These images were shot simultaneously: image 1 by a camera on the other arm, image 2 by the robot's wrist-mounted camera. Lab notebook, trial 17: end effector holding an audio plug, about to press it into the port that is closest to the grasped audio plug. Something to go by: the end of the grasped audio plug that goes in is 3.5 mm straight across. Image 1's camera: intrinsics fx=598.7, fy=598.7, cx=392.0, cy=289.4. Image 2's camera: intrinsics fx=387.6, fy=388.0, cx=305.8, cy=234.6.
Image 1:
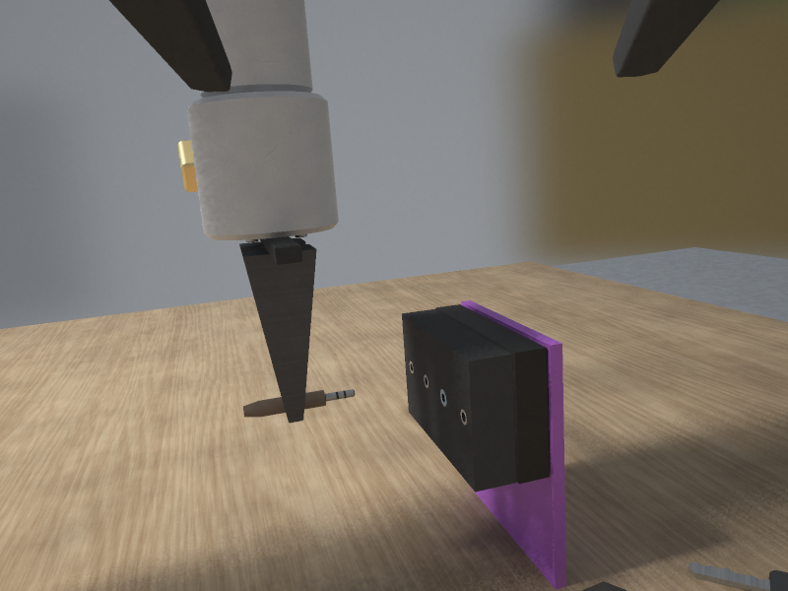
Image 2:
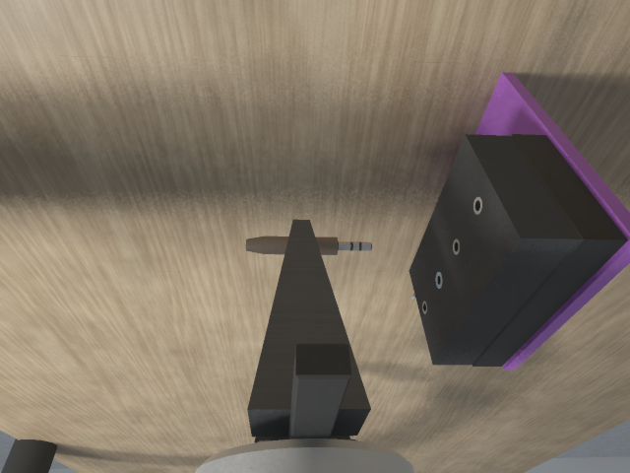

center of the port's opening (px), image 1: [426, 381]
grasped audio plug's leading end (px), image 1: [354, 392]
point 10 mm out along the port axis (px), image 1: [406, 384]
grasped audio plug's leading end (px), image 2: [371, 246]
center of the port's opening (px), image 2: [456, 246]
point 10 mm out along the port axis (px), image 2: [432, 246]
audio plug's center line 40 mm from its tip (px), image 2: [271, 245]
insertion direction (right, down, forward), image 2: [1.00, 0.02, 0.06]
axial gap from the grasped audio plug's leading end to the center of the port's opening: 35.1 mm
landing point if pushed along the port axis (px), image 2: [456, 247]
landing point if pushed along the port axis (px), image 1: [426, 380]

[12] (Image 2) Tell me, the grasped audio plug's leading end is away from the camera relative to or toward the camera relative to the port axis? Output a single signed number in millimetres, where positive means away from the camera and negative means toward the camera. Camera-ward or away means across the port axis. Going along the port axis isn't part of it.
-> -0.3

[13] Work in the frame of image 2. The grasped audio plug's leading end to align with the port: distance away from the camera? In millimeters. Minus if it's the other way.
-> +0.3

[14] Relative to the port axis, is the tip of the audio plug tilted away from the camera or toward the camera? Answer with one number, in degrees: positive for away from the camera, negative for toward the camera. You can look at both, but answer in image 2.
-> 0

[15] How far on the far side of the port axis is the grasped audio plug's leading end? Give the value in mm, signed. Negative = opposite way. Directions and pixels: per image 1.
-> -0.3
